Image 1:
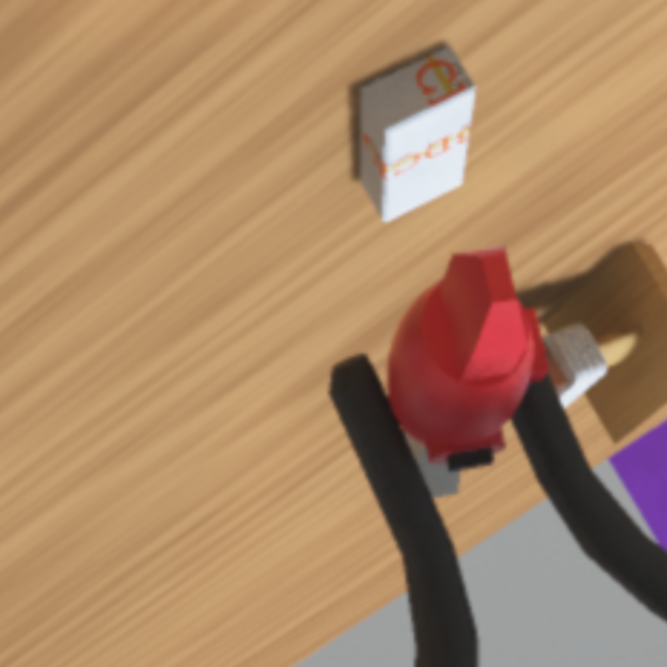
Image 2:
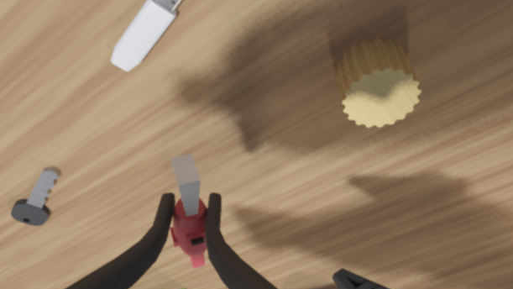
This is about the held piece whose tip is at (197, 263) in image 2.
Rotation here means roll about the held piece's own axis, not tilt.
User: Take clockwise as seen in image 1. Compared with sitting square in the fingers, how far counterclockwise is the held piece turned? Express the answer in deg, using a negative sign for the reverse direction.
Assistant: -18

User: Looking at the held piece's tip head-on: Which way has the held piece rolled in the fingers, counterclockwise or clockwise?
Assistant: Clockwise

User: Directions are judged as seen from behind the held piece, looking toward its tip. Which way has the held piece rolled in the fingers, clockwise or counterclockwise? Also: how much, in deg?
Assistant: 18° counterclockwise
